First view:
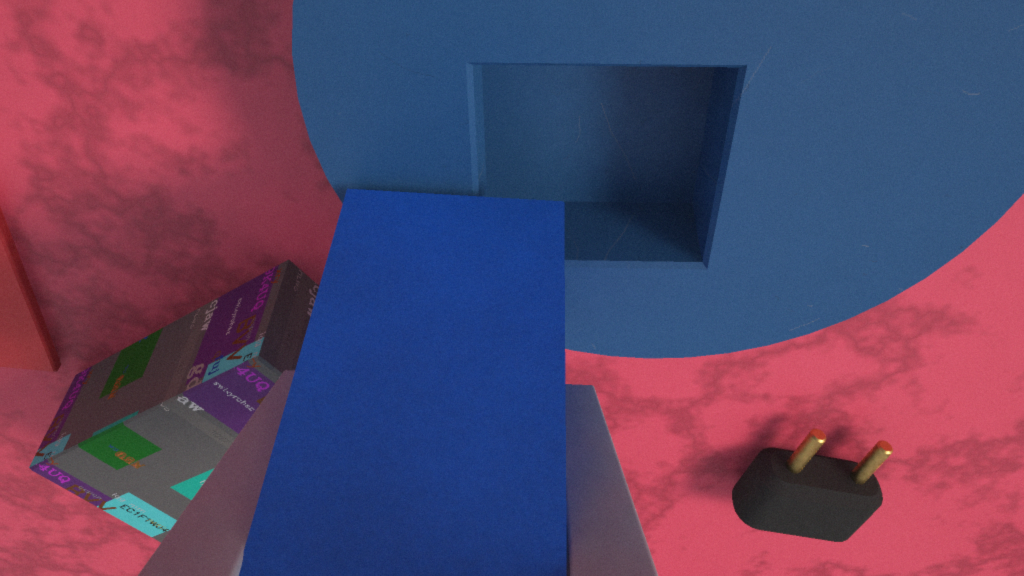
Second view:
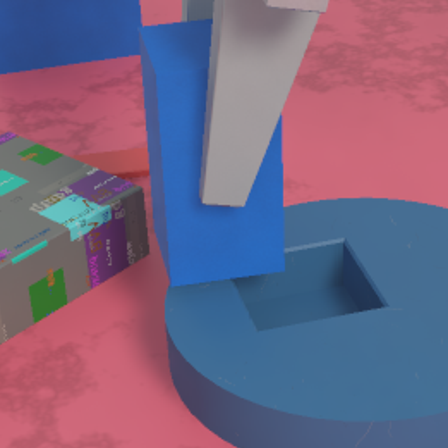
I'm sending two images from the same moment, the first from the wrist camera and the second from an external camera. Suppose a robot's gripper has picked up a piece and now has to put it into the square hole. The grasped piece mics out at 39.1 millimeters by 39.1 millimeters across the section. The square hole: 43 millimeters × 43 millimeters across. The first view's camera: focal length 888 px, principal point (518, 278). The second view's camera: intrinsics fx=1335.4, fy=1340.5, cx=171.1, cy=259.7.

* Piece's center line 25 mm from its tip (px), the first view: (443, 371)
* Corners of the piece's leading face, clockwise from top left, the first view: (347, 188), (564, 201), (548, 347), (362, 337)
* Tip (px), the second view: (217, 249)
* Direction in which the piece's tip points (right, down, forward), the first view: [0.03, -0.68, 0.73]
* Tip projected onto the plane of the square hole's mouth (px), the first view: (456, 267)

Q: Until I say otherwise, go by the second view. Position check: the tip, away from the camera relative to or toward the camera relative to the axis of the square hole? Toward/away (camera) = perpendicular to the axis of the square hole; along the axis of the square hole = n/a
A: Away

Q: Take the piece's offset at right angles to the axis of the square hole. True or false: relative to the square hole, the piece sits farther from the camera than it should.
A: True
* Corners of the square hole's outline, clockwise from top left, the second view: (225, 261), (343, 239), (385, 305), (257, 329)
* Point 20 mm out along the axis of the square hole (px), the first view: (602, 251)

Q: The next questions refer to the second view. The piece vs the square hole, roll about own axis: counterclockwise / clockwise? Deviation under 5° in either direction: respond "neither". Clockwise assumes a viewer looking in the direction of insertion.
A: neither

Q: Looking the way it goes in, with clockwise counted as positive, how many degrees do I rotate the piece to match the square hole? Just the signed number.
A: -3
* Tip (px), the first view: (455, 274)
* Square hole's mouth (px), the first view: (598, 175)
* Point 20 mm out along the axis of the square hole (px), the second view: (301, 231)
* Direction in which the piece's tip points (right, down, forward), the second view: [0.06, 0.85, 0.53]

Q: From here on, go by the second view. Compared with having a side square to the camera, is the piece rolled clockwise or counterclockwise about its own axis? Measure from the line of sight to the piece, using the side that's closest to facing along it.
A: Counterclockwise
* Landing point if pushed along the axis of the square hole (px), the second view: (217, 254)
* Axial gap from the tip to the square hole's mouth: 2.1 mm
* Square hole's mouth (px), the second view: (302, 282)

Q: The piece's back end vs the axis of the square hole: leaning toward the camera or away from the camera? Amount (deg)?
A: 0°
